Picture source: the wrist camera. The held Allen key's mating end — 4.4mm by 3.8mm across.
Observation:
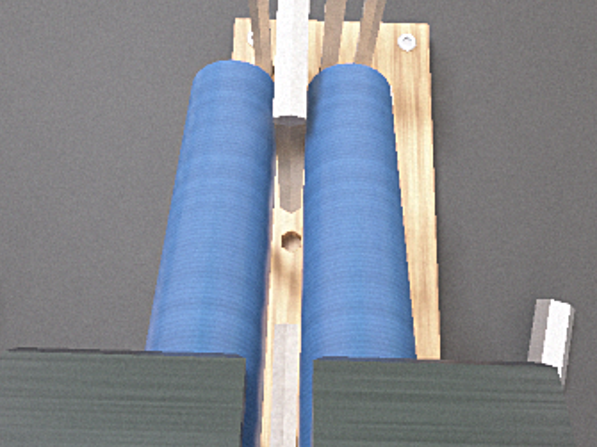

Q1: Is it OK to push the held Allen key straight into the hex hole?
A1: Yes. It's lined up and straight, so push it straight in.

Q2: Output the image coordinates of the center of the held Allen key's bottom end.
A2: (290,202)

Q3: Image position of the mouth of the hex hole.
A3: (291,241)

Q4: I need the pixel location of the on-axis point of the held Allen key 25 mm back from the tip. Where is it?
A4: (290,165)

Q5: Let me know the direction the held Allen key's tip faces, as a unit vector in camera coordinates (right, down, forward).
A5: [-0.01, 0.39, 0.92]

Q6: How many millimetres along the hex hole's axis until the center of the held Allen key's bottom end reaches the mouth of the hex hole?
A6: Hard to tell from nearly end-on: about 31 to 51 mm. A look from the side would help.

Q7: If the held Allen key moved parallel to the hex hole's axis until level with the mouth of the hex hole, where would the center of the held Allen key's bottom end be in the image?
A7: (291,242)

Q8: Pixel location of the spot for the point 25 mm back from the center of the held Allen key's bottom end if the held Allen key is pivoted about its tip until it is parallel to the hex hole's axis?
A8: (290,164)

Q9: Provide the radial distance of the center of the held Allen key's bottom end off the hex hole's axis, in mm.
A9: 0.2 mm
